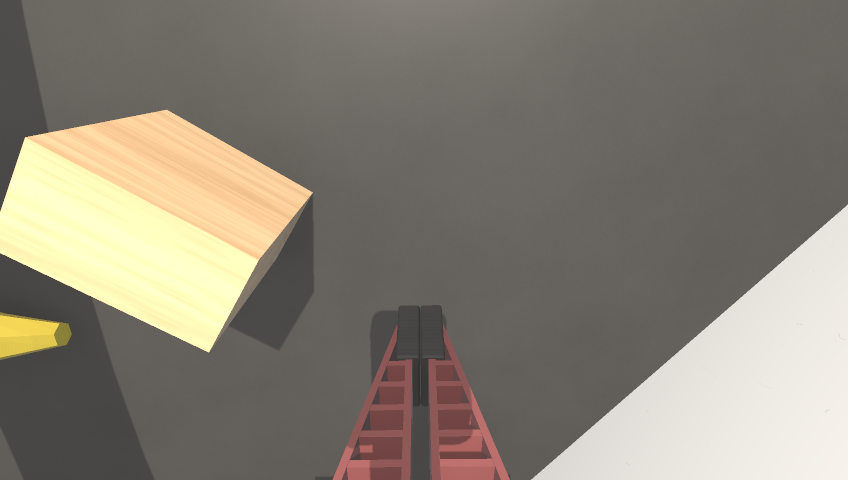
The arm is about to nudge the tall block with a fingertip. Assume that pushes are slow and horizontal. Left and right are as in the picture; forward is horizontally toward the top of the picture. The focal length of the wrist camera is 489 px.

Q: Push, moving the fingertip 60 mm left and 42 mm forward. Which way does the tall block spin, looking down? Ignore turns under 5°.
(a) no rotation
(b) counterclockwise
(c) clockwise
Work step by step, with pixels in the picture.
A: The push goes from [420, 328] to [211, 203].
In the picture, it goes mostly left.
The center of mass is at [184, 214]. Projected to the push's height, it's at [168, 225].
The push's line passes above the center of mass.
Pushing left, above the center of mass, turns it counterclockwise.
Answer: b

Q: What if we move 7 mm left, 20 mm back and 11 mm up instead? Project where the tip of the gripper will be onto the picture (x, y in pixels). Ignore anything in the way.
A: [398, 404]
